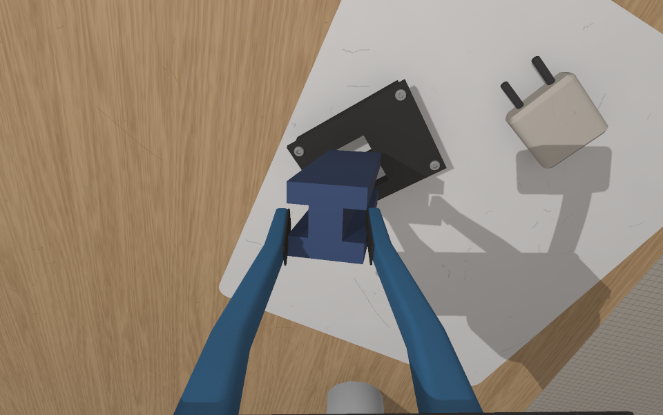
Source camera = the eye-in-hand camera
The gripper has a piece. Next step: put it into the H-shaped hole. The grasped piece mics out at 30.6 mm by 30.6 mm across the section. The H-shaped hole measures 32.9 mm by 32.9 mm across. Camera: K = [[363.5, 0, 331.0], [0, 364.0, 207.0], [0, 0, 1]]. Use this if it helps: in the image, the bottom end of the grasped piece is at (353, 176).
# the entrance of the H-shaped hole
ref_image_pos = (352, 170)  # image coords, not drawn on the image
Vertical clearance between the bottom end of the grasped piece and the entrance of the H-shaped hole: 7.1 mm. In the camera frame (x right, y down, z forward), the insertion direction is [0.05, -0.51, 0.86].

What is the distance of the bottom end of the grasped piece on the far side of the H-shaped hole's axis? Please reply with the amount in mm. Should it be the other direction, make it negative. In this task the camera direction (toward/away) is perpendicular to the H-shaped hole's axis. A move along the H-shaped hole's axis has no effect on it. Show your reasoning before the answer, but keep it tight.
Tip at (353, 176), H-shaped hole at (352, 170)
Gap along the axis ≈ 7.1 mm
Pushed straight in, it lands at (353, 171)
Its miss has a component of 1.2 px to the far side
Scale that way ≈ 1.49 px/mm
Offset = 1.2 / 1.49 = 0.8 mm
So: 0.8
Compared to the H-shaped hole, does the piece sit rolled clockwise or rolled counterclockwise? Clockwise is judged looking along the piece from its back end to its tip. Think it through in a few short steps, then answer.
Across its tip, its midline runs from (328, 175) to (379, 178)
Matched to the H-shaped hole, that would run from (331, 187) to (376, 165)
So it's rolled about 31° clockwise
So: clockwise
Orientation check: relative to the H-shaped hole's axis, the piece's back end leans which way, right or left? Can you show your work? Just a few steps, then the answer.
Tip at (353, 176)
50 mm back along its center line: (339, 199)
If it were straight, that would be at (353, 222)
The difference has a component of 13.8 px left
At about 2.12 px/mm, that's 13.8 / 2.12 = 6.5 mm
Its back end leans asin(6.5 / 50) = 7° that way, so its tip points right
So: left
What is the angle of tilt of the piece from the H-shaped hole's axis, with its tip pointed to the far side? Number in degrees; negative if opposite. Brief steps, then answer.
Tip at (353, 176)
50 mm back along its center line: (339, 199)
If it were straight, that would be at (353, 222)
The difference has a component of 20.8 px to the near side
At about 1.82 px/mm, that's 20.8 / 1.82 = 11.4 mm
Its back end leans asin(11.4 / 50) = 13° that way, so its tip points to the far side
So: 13
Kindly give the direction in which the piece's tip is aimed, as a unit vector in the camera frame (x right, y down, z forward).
[0.19, -0.29, 0.94]
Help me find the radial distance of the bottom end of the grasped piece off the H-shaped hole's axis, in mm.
1.0 mm
